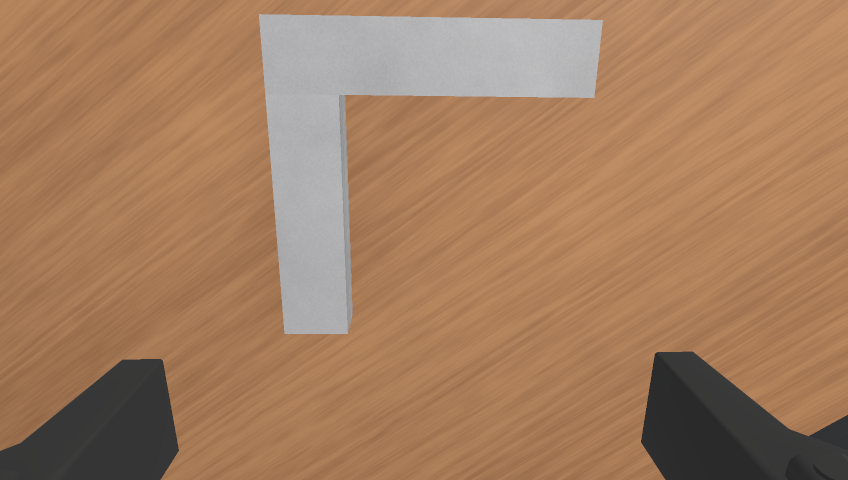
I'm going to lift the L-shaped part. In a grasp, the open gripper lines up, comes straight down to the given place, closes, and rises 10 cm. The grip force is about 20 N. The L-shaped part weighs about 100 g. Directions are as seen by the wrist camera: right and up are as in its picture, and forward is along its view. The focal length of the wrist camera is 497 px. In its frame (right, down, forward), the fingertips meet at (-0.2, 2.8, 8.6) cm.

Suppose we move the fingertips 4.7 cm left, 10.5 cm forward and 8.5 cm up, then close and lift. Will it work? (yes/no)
no

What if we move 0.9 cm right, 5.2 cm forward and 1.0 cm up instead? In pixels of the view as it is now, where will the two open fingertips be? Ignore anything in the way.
(301, 308) and (597, 304)

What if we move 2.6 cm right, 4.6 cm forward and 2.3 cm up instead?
(358, 259) and (667, 256)

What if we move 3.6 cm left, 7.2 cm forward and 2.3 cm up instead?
(172, 257) and (432, 254)

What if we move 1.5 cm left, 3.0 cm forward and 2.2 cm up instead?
(171, 269) and (525, 266)

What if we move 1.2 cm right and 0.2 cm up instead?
(241, 398) and (715, 390)
